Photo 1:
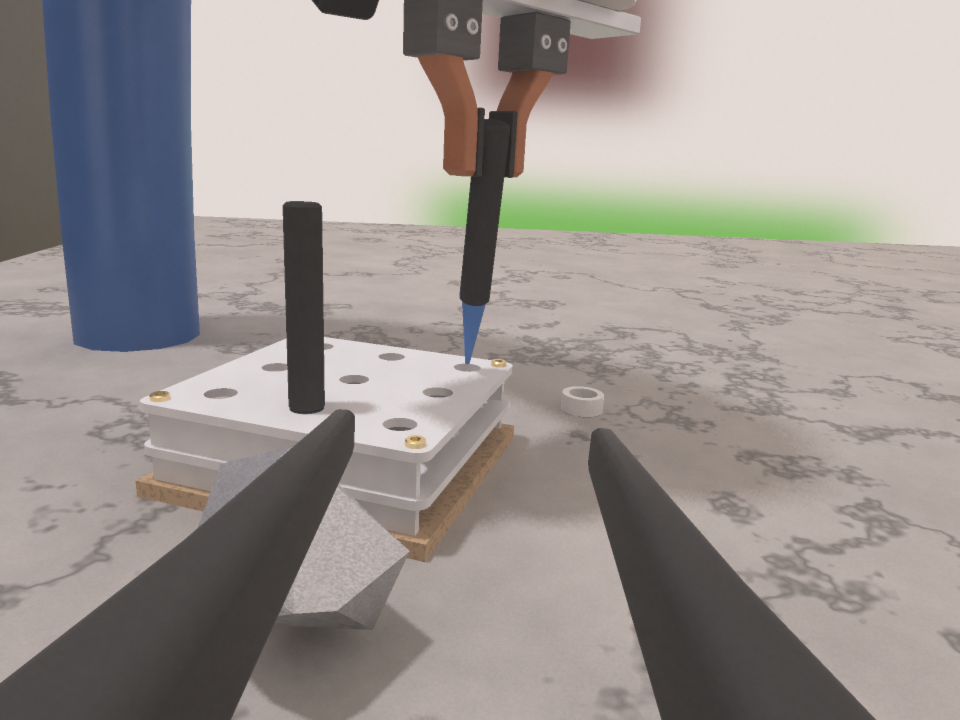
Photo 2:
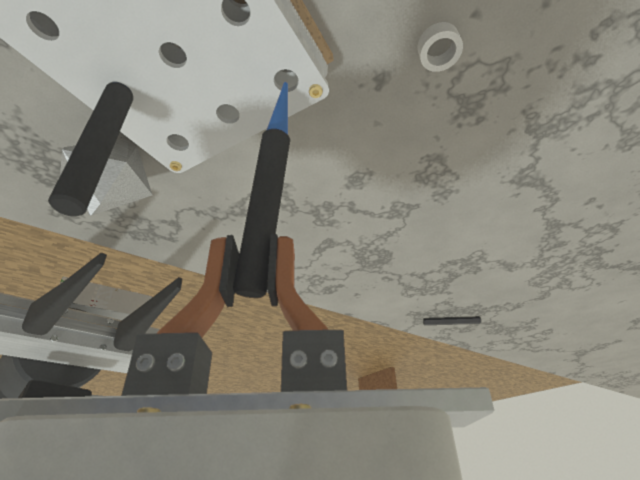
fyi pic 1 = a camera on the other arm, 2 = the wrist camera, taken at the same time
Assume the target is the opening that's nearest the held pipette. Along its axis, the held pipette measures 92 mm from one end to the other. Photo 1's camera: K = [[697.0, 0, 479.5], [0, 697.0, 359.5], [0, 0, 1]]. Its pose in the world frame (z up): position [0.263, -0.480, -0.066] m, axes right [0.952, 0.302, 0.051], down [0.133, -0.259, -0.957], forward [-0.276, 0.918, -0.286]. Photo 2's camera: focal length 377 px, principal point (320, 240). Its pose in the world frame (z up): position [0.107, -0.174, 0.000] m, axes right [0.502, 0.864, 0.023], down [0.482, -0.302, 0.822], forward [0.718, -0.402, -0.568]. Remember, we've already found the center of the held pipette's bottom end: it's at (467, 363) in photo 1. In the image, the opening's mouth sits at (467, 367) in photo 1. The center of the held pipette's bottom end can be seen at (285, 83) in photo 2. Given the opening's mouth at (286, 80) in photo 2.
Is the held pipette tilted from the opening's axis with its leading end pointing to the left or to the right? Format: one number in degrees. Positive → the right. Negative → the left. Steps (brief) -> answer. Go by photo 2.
Leading end at (285, 83)
50 mm back along its center line: (267, 185)
If it were straight, that would be at (281, 167)
The difference has a component of 13.3 px to the left
At about 2.78 px/mm, that's 13.3 / 2.78 = 4.8 mm
Its back end leans asin(4.8 / 50) = 6° that way, so its leading end points to the right
Answer: +6
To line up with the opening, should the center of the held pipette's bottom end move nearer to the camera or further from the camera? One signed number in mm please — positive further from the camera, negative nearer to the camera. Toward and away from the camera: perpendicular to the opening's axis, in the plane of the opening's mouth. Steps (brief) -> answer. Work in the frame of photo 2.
Photo 2: leading end at (285, 83), opening at (286, 80)
Photo 1: leading end at (467, 363), opening at (467, 367)
Let g be the gap along the axis, d the offset away from photo 2's camera, and s the offset to the right in photo 2
s ≈ -0.1 mm
In photo 2 it looks 1.2 mm out along the axis: 0.54 g + 0.84 d = 1.2
In photo 1 it looks 1.7 mm out along the axis: 0.95 g - 0.24 d + 0.17 s = 1.7
Solving: g = 1.9 mm, d = 0.2 mm
Answer: -0.2
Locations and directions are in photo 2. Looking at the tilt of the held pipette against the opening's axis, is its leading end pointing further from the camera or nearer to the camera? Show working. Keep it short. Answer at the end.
Leading end at (285, 83)
50 mm back along its center line: (267, 185)
If it were straight, that would be at (281, 167)
The difference has a component of 21.8 px further from the camera
At about 1.94 px/mm, that's 21.8 / 1.94 = 11.2 mm
Its back end leans asin(11.2 / 50) = 13° that way, so its leading end points nearer to the camera
Answer: Nearer
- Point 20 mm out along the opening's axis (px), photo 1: (469, 318)
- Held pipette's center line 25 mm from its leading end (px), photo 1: (473, 306)
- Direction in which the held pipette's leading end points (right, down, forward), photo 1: [-0.10, 0.86, 0.50]
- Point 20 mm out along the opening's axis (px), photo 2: (284, 110)
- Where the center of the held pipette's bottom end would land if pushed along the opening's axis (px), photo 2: (285, 81)
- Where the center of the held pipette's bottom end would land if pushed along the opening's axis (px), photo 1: (467, 367)
